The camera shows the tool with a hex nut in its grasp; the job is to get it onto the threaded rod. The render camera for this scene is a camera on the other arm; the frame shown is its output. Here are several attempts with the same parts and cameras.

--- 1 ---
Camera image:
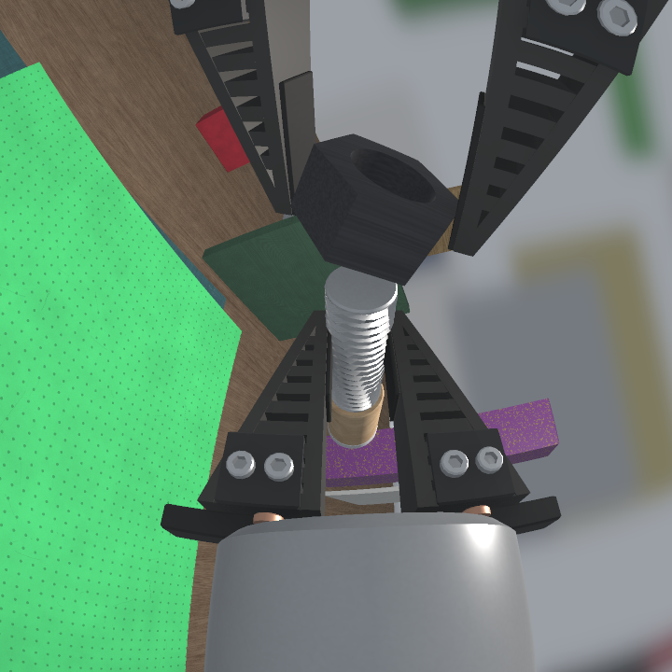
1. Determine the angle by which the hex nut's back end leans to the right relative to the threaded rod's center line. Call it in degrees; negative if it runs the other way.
22
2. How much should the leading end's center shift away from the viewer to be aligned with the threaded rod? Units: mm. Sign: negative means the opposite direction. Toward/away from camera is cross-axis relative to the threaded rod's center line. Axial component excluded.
-4.3
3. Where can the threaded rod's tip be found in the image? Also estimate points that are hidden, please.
[361, 284]
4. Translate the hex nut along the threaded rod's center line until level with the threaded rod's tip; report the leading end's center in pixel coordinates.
[360, 273]

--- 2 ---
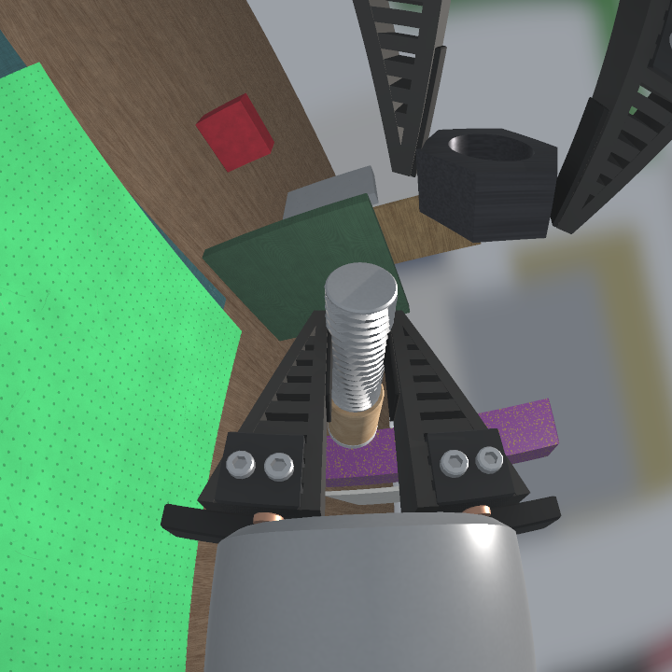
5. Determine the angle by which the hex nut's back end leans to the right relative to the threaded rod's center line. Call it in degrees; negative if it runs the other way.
-10
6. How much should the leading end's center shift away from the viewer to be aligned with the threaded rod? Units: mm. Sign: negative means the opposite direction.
-18.3
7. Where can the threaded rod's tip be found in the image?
[361, 284]
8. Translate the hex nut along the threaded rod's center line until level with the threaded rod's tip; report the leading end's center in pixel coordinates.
[470, 265]
